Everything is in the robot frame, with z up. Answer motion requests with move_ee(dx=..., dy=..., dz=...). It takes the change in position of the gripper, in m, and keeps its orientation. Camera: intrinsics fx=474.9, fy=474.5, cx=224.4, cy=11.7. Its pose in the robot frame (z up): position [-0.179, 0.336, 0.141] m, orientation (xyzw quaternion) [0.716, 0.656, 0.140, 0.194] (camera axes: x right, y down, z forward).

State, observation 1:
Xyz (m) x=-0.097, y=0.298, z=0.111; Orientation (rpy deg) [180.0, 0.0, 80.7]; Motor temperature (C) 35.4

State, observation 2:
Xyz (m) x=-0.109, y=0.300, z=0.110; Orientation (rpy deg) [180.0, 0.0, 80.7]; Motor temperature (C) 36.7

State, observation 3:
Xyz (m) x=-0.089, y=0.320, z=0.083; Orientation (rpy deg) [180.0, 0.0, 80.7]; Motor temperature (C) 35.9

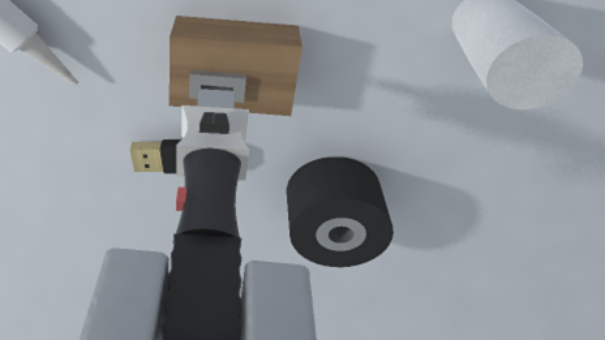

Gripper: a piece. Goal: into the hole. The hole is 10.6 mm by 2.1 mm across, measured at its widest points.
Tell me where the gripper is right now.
x=-0.089, y=0.320, z=0.083
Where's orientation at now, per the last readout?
[180.0, 0.0, 80.7]
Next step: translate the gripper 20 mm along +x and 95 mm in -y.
move_ee(dx=0.020, dy=-0.095, dz=0.000)
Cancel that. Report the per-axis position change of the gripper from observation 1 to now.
x=0.008, y=0.022, z=-0.028
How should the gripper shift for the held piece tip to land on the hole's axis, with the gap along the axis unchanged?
move_ee(dx=0.008, dy=-0.002, dz=0.000)
